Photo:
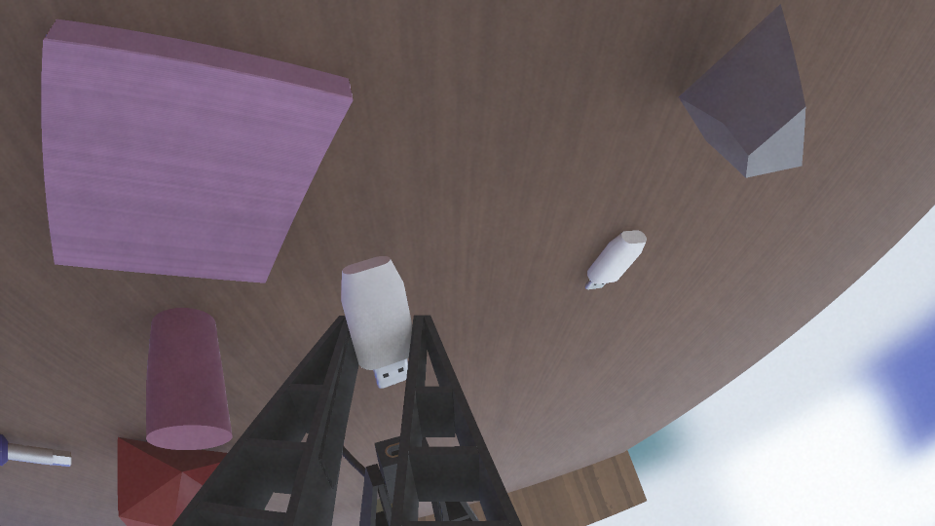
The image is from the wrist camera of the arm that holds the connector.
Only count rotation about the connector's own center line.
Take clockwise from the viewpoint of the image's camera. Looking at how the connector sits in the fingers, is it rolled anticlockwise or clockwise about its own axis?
Anticlockwise
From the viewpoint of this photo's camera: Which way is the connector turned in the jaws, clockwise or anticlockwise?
Anticlockwise
